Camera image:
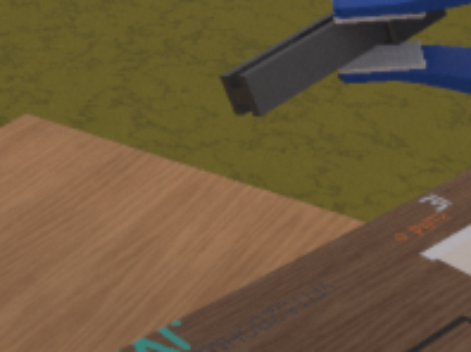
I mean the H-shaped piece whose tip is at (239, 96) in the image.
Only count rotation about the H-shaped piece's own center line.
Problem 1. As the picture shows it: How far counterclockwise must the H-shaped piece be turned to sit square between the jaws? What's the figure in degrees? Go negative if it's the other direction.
-23

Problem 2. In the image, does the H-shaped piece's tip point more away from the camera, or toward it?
Toward

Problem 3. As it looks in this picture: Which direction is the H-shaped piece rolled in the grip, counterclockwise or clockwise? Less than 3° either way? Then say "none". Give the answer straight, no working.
Counterclockwise

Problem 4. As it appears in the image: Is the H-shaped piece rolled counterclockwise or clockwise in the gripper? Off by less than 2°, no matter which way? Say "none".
Counterclockwise

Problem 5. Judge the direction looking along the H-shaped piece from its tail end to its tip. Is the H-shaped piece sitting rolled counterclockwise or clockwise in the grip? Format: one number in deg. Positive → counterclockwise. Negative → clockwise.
-23
